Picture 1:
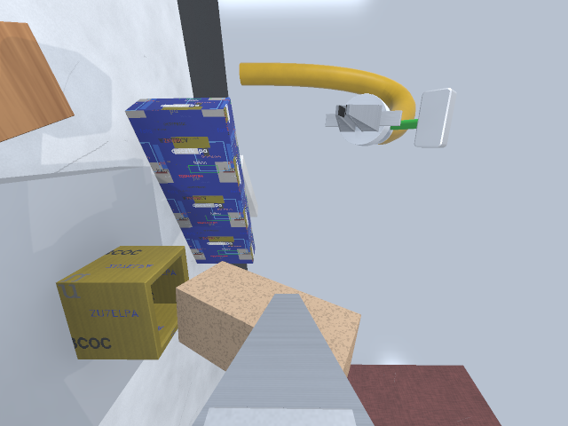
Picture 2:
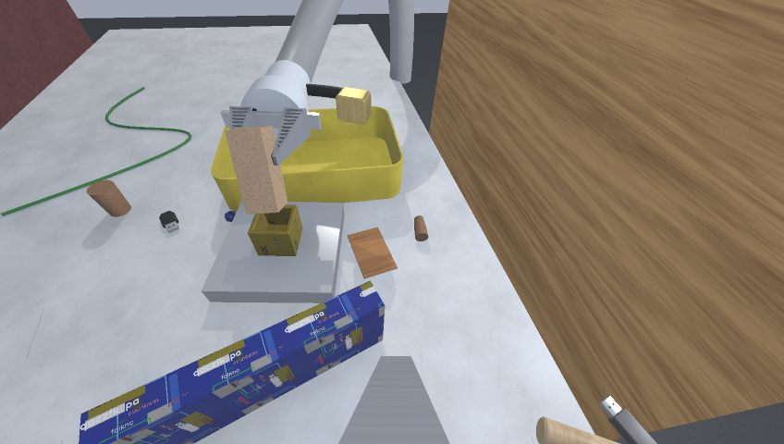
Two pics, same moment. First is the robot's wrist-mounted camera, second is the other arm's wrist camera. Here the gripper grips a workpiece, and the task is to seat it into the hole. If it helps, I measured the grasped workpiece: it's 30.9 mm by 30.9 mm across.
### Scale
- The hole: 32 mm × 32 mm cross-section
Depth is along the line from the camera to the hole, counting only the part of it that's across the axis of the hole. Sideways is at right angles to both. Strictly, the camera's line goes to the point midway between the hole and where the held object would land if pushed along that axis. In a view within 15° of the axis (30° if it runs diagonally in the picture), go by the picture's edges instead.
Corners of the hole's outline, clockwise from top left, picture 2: [261, 206], [291, 207], [285, 230], [252, 229]

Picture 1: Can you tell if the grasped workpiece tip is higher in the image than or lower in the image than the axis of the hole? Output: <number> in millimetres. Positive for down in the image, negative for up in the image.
1.1
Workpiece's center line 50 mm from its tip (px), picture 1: [285, 339]
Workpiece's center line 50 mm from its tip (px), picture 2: [256, 158]

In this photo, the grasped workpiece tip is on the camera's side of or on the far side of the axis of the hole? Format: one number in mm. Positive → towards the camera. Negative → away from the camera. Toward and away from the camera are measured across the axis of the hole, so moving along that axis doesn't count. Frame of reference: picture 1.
-0.9
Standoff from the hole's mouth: 15.0 mm
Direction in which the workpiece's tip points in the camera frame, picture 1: [-0.88, -0.21, 0.43]

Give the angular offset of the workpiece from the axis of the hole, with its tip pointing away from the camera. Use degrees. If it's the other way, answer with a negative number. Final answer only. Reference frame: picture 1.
19.5
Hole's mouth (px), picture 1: [173, 296]
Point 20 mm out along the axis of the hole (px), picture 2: [268, 204]
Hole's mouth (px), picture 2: [273, 218]
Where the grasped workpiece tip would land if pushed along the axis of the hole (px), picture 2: [271, 218]
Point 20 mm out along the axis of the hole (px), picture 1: [211, 296]
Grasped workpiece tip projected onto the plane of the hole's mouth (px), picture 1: [173, 298]
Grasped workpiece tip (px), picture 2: [268, 208]
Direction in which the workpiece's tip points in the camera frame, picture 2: [0.07, 0.93, 0.37]
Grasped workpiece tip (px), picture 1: [202, 298]
